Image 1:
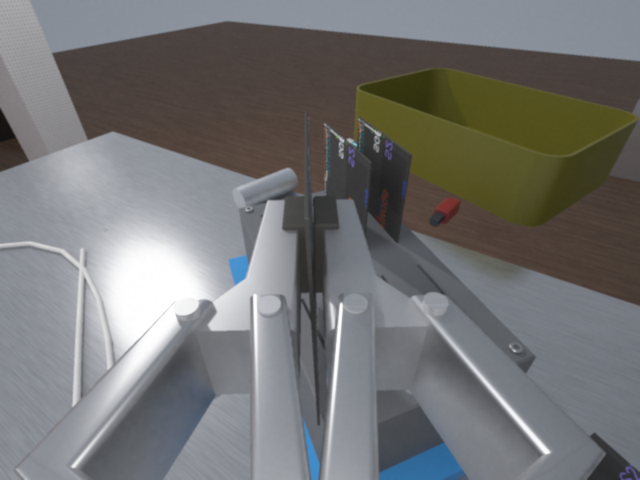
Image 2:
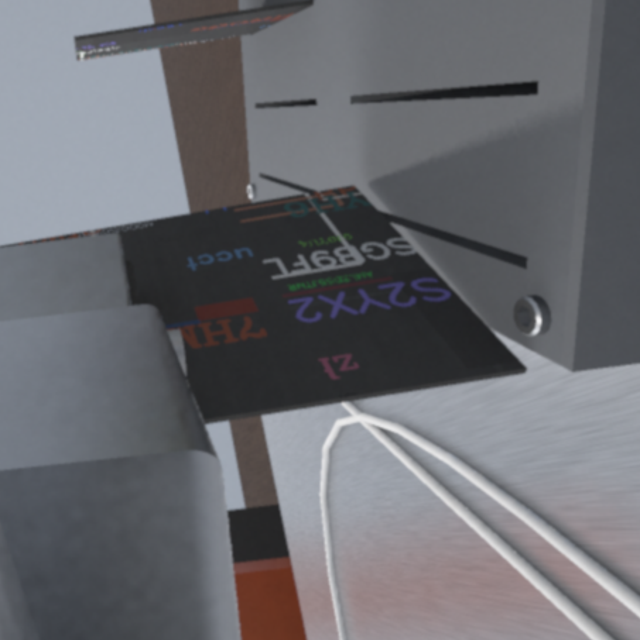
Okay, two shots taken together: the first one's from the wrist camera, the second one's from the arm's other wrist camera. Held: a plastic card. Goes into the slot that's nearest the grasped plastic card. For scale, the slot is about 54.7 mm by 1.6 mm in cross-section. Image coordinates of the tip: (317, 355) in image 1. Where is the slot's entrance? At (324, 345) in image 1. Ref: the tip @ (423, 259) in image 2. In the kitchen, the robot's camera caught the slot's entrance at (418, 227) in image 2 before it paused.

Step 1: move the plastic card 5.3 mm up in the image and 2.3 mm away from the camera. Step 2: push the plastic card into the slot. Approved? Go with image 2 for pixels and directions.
Not yet. Twist the plastic card 20° counterclockwise, as seen from its back end. Then make that move, and push it straight in.
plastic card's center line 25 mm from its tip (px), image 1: (314, 314)
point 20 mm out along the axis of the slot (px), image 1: (324, 312)
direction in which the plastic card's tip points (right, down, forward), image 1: [0.02, 0.77, 0.64]
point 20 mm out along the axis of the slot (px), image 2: (295, 244)
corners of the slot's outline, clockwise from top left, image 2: (353, 202), (523, 256), (522, 268), (354, 209)
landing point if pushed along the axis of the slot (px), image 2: (429, 259)
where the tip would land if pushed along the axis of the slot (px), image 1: (317, 356)
